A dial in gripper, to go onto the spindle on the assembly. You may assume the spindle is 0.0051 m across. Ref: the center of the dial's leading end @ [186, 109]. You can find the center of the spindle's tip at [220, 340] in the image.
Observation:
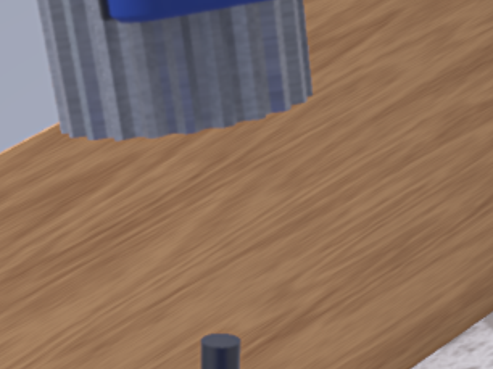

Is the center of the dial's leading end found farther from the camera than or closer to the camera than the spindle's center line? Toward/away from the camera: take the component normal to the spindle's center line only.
farther
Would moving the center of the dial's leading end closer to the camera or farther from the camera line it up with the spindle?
closer
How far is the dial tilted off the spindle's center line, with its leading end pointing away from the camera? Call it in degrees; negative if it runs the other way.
0.6
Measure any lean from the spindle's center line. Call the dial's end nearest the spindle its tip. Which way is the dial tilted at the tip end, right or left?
Right
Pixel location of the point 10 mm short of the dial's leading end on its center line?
[173, 24]
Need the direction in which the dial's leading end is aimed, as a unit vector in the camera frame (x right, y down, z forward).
[0.14, 0.92, 0.37]
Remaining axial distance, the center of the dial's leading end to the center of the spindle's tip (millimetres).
28.5 mm
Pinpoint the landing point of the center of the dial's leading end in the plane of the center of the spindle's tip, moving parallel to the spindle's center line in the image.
[185, 328]
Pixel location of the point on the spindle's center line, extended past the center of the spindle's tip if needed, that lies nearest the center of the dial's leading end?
[223, 115]
